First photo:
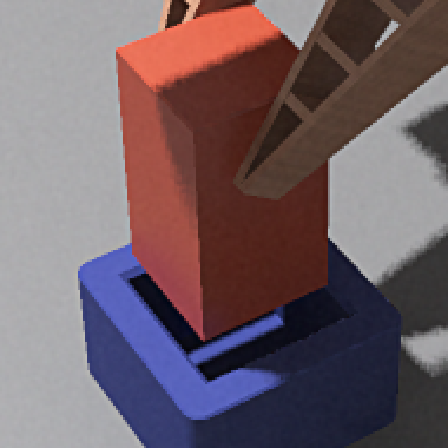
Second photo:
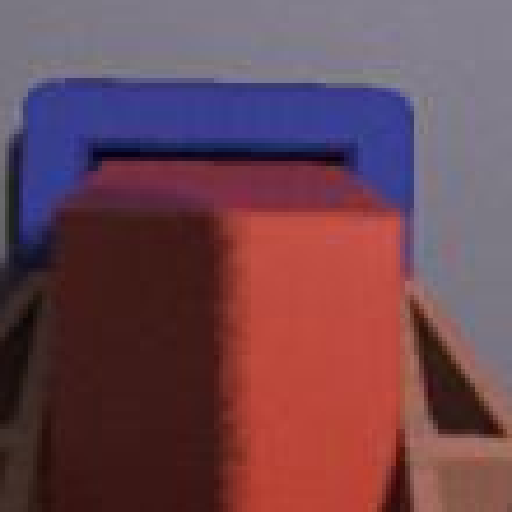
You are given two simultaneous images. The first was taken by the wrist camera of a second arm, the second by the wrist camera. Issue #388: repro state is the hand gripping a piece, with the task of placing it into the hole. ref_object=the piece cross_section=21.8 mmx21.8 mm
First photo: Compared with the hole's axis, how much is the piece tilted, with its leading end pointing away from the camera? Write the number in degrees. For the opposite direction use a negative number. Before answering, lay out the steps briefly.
If it were straight, the piece would be seen about 45° from end-on
It's seen about 45° from end-on
Its tail end leans 45 - 45 = 0°
=> 0
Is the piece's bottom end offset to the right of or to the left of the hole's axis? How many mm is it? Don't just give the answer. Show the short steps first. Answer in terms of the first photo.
Leading end at [228, 271], hole at [237, 293]
Gap along the axis ≈ 4.9 mm
Pushed straight in, it lands at [229, 293]
Its miss has a component of 7.5 px to the left
Scale that way ≈ 6.44 px/mm
Offset = 7.5 / 6.44 = 1.2 mm
=> Left, 1.2 mm
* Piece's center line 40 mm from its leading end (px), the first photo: [221, 66]
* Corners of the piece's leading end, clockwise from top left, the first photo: [136, 256], [251, 206], [323, 285], [204, 340]
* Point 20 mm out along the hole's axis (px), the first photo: [234, 198]
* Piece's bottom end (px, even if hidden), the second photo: [222, 280]
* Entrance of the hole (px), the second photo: [215, 282]
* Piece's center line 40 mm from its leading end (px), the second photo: [225, 386]
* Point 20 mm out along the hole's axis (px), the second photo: [214, 323]
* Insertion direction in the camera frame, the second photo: [-0.03, 0.09, 1.00]
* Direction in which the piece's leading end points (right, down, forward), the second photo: [-0.03, 0.09, 1.00]
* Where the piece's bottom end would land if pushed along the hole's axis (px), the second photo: [221, 272]
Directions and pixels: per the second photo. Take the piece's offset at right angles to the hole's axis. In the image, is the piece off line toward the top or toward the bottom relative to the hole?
Toward the top
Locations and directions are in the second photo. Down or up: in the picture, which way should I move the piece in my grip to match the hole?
down
